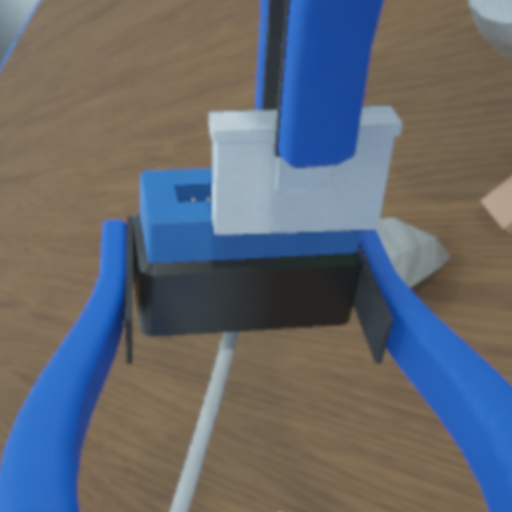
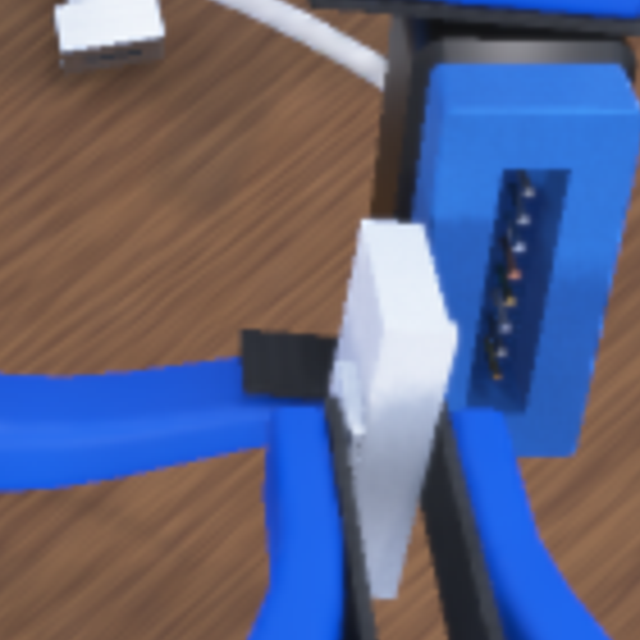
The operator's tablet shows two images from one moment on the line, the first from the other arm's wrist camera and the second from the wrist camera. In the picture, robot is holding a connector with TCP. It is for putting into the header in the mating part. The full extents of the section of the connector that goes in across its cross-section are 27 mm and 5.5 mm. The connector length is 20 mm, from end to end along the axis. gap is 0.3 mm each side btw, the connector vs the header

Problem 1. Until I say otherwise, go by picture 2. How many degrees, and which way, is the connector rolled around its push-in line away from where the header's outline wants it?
5° clockwise.
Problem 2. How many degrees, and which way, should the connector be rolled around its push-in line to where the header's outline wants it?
5° counterclockwise.
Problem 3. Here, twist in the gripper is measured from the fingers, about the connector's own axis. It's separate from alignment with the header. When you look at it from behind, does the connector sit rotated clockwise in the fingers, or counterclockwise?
clockwise
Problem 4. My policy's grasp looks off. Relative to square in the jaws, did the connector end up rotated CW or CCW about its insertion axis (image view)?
CW
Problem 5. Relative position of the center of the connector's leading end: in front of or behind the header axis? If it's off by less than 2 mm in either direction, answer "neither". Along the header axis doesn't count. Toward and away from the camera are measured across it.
neither
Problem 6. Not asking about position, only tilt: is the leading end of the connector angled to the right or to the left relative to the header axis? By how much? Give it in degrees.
1° left
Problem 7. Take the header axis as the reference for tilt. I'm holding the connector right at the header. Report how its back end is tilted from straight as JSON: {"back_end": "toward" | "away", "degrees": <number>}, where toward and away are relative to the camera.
{"back_end": "toward", "degrees": 2}
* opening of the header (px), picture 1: (248, 190)
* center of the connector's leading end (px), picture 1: (292, 223)
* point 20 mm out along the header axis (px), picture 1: (259, 92)
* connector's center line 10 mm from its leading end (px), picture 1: (297, 173)
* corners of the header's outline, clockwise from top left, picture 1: (173, 185), (316, 178), (326, 195), (178, 202)
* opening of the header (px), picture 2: (514, 297)
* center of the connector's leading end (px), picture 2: (366, 345)
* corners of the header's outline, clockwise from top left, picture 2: (502, 168), (570, 169), (525, 413), (464, 412)
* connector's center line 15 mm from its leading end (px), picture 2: (383, 437)
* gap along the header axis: 1.8 mm
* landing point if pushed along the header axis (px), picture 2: (364, 334)
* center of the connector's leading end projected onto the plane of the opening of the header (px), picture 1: (291, 232)
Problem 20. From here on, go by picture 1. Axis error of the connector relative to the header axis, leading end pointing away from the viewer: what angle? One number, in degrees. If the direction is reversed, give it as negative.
1
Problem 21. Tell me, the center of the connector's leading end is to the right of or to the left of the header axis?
right
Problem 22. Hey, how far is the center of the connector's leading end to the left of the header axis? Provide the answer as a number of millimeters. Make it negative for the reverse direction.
-8.4
